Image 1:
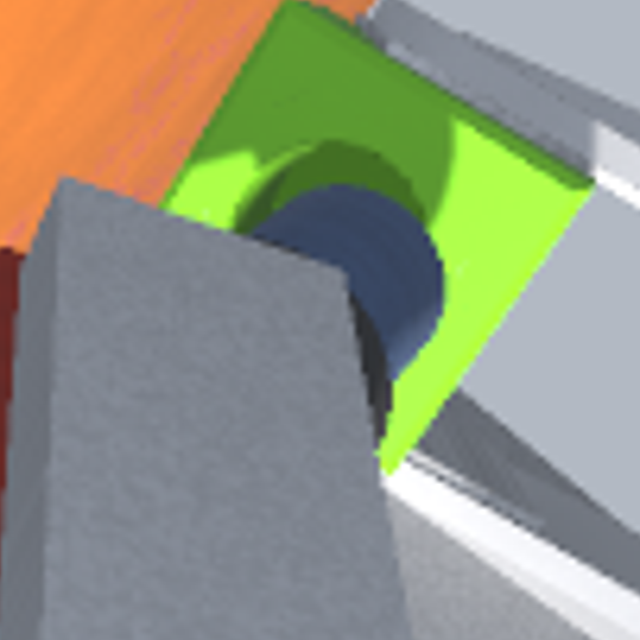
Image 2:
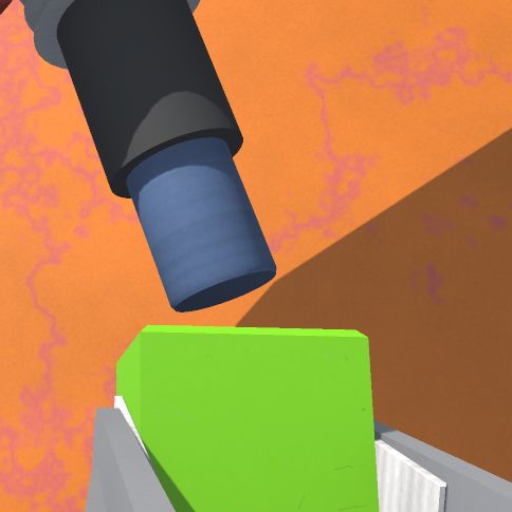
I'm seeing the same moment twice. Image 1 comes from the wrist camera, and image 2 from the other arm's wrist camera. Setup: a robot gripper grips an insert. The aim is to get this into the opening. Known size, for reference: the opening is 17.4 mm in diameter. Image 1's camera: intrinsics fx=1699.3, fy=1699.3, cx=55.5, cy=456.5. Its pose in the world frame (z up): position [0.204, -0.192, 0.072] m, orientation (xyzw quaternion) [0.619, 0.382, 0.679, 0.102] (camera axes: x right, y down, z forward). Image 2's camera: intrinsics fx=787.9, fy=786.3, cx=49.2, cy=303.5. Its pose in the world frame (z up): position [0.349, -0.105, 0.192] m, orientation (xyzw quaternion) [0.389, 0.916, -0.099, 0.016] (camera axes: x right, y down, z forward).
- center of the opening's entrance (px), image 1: (325, 243)
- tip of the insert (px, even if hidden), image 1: (352, 278)
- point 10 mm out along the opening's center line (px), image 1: (307, 253)
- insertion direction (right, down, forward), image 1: [0.30, -0.20, 0.93]
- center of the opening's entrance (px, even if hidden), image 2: (220, 344)
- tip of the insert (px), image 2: (224, 292)
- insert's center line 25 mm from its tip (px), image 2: (169, 147)
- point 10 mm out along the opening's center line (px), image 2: (218, 281)
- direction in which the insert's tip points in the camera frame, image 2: [0.30, 0.92, -0.25]
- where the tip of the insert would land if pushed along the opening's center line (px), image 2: (226, 340)
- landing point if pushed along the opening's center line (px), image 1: (363, 269)

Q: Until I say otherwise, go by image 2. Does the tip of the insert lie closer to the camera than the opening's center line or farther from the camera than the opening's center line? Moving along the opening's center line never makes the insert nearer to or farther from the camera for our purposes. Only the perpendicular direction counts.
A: closer

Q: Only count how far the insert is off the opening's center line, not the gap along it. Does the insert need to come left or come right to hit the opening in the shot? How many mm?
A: Left, 0.8 mm

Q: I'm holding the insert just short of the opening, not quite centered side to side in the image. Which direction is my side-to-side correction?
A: Leftward.
